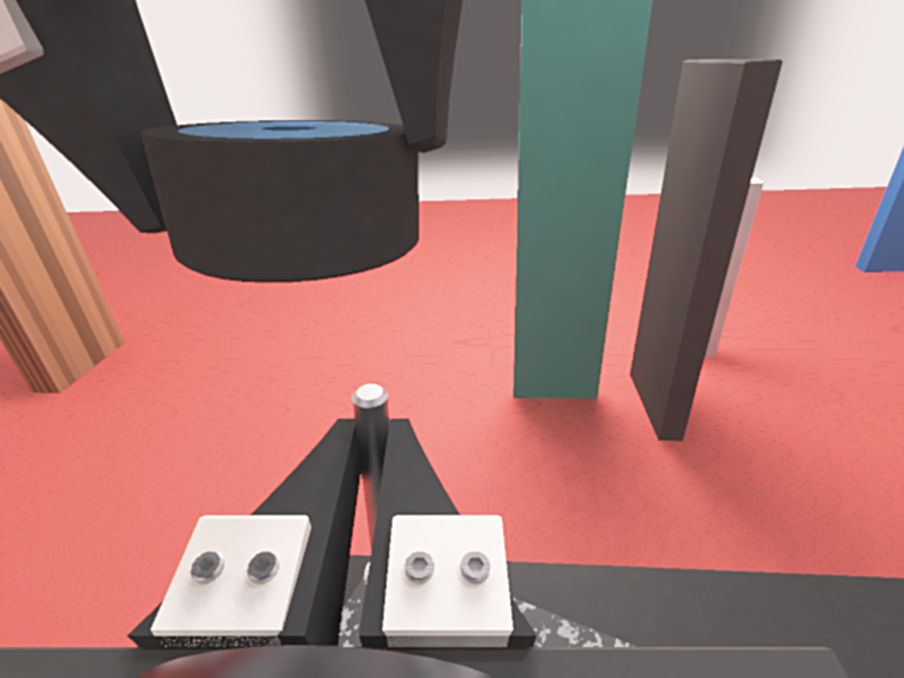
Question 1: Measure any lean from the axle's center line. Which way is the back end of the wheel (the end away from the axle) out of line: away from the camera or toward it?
Away from the camera

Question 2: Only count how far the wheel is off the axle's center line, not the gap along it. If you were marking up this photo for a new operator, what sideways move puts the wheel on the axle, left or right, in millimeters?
Right, 8 mm

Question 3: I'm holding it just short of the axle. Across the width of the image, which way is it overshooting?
To the left.

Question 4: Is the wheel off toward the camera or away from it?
away

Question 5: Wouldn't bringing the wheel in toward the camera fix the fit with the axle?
Yes
